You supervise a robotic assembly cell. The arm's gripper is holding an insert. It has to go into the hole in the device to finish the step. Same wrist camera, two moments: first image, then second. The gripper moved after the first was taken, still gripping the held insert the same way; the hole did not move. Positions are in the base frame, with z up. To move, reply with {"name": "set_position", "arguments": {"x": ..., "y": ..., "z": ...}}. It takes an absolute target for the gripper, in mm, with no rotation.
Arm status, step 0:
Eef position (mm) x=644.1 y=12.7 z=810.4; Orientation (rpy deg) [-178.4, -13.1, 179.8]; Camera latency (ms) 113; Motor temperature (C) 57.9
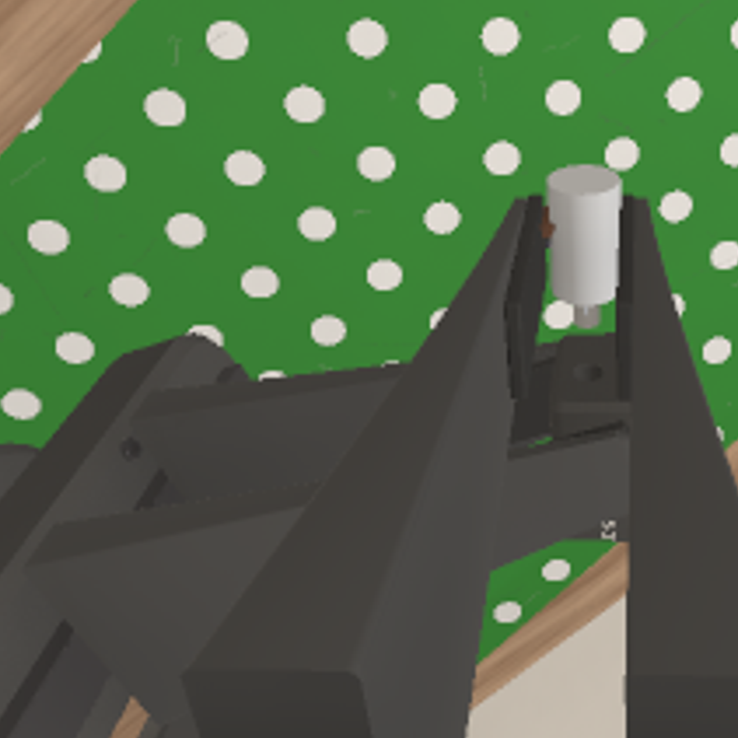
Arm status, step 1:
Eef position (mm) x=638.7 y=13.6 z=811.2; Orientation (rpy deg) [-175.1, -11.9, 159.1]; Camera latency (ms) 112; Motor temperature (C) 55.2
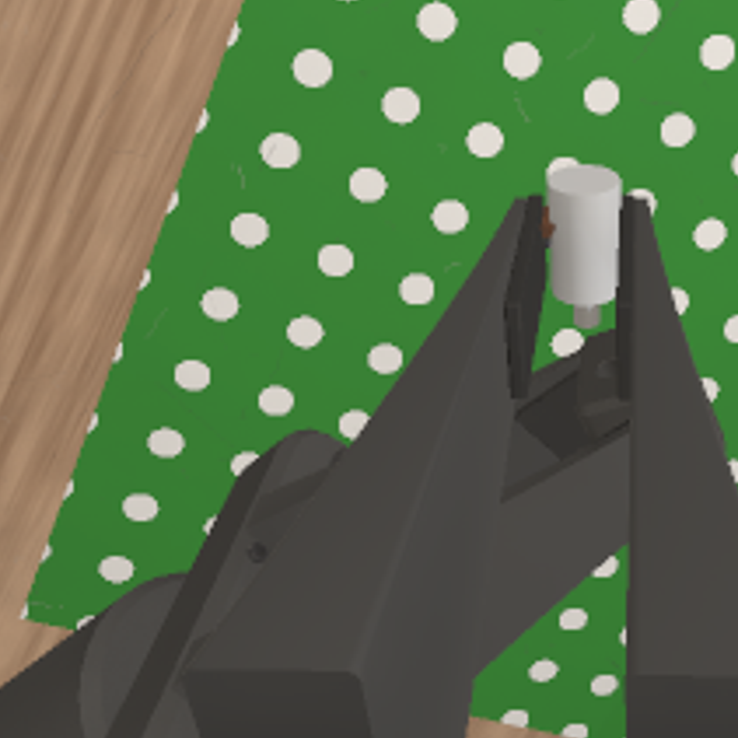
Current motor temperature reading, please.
55.2 C
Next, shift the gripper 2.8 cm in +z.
{"name": "set_position", "arguments": {"x": 638.7, "y": 13.6, "z": 839.2}}
